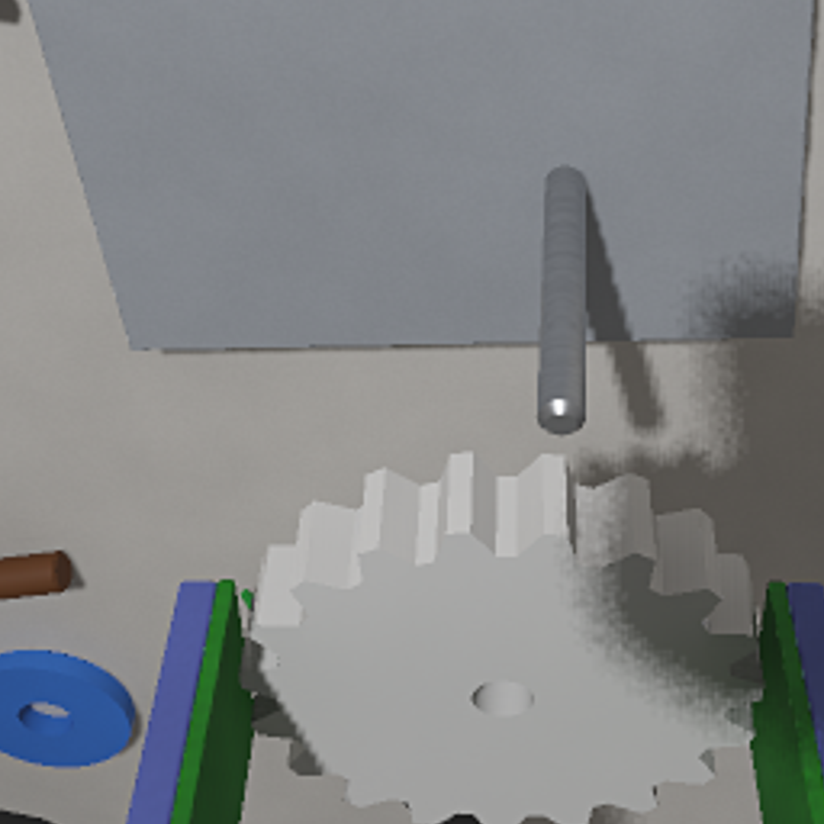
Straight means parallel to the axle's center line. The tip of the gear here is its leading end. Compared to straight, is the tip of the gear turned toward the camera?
Yes

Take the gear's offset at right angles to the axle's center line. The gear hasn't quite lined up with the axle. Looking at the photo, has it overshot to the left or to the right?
It has overshot to the left.

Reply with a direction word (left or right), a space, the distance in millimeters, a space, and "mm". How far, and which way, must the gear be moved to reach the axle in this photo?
right 5 mm

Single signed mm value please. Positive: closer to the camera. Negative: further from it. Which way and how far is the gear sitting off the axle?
1

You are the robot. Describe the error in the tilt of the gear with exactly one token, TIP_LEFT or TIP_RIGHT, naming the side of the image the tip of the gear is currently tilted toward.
TIP_LEFT
